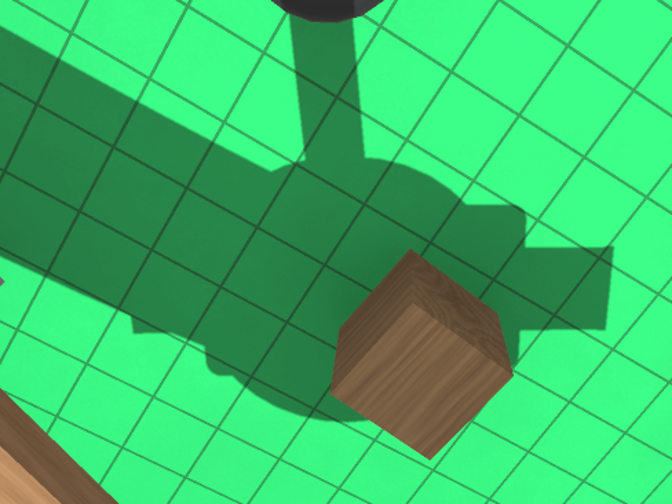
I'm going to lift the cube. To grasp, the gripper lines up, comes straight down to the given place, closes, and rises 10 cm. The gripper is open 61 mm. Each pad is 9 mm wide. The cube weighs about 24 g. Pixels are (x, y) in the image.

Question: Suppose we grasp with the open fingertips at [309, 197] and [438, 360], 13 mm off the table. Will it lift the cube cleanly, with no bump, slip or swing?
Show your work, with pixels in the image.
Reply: Way in: a finger hits the cube at [435, 418].
Answer: No.
